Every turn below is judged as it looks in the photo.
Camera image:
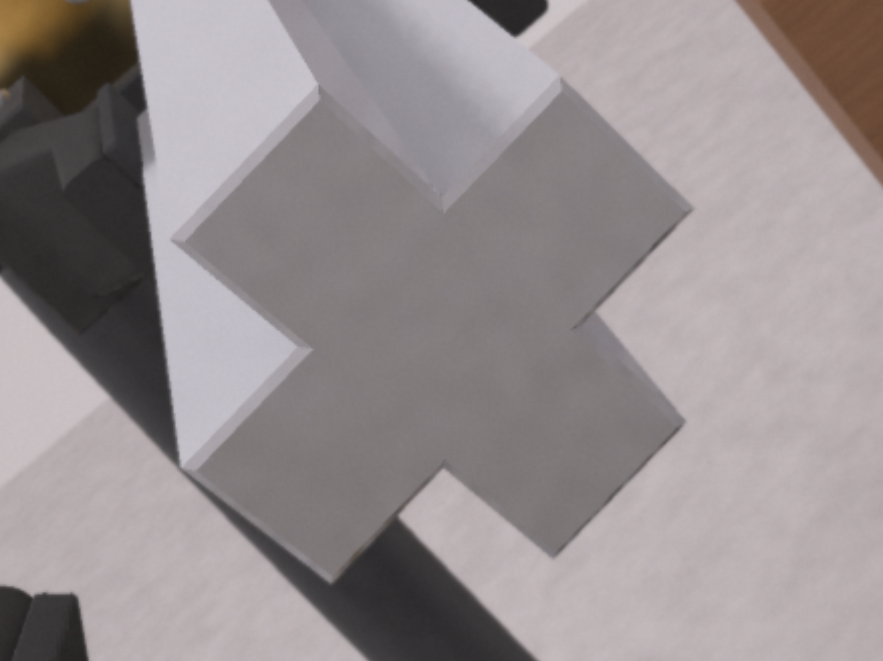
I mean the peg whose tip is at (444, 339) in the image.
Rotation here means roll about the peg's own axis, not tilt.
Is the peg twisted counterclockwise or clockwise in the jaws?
Counterclockwise
